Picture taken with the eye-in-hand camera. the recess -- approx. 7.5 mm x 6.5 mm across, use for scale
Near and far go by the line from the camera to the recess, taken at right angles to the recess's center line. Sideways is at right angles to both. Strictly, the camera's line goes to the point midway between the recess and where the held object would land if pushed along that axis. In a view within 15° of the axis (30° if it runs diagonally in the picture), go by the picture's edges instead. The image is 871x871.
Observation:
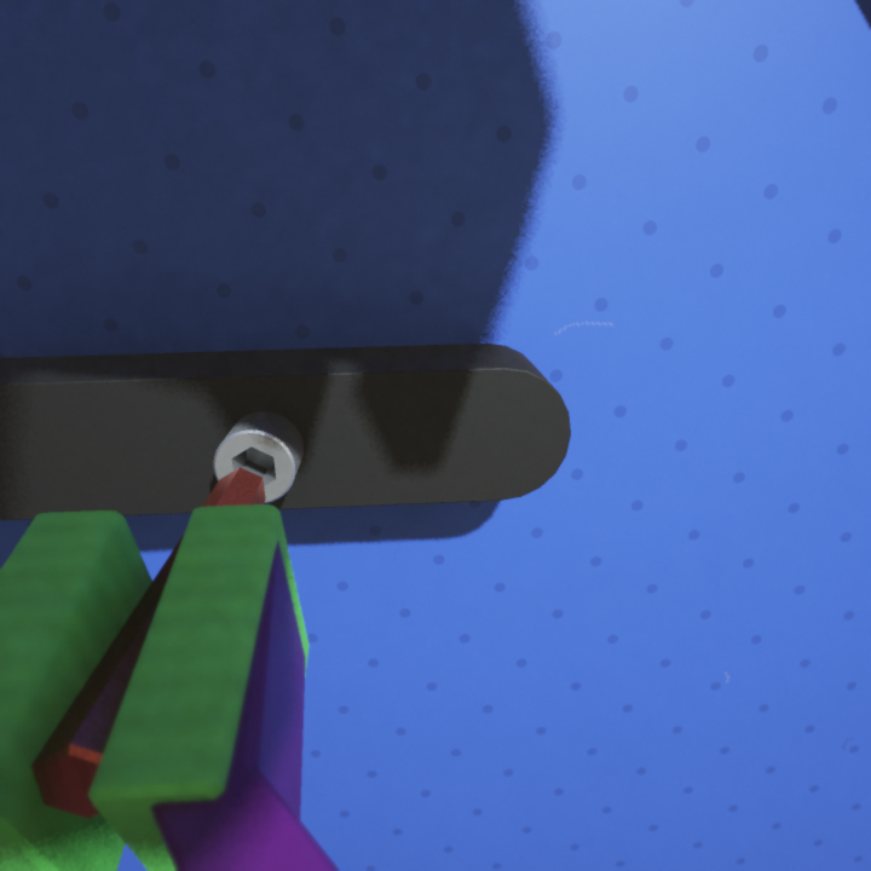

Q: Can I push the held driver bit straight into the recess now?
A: Yes. It's lined up and straight, so slide it straight in.
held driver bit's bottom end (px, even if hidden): (243, 488)
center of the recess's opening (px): (254, 468)
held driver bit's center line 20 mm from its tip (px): (203, 561)
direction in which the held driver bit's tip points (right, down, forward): [-0.05, -0.35, 0.93]
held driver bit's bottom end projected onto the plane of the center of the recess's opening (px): (254, 469)
